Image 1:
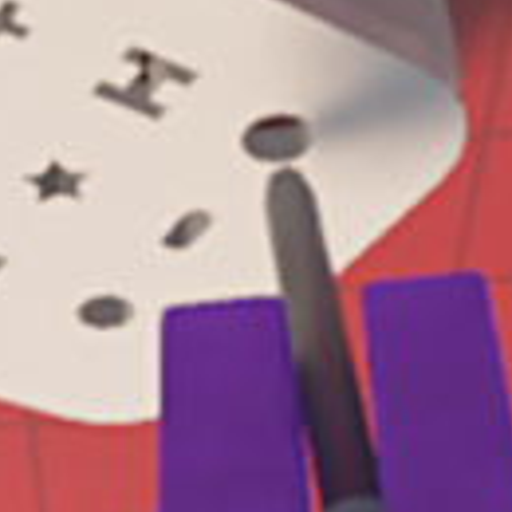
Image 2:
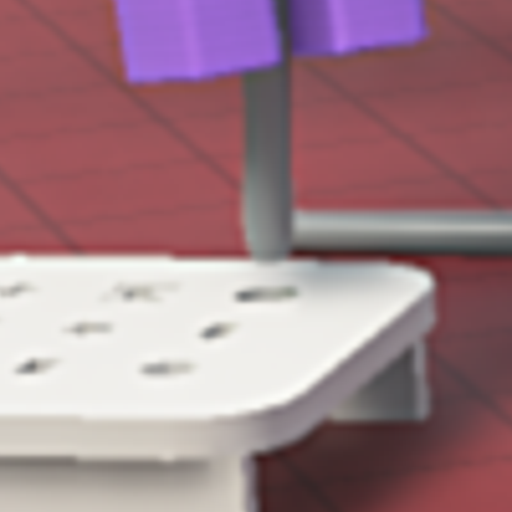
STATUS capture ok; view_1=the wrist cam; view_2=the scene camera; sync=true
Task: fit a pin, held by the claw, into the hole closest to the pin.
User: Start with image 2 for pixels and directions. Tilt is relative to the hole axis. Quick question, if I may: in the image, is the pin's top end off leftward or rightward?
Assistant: It is off 3° rightward.
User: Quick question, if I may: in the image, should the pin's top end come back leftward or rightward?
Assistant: It should come back 3° leftward.
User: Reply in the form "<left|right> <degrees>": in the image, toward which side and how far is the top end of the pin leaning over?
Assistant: right 3
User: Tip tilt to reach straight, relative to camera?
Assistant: 3° away from the camera.
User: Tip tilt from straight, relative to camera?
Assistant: 3° toward the camera.
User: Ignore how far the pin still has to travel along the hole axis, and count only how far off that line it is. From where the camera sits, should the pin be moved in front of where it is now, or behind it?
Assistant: behind
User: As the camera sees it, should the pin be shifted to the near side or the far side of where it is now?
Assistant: the far side
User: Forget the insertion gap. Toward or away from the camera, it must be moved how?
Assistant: Away from the camera
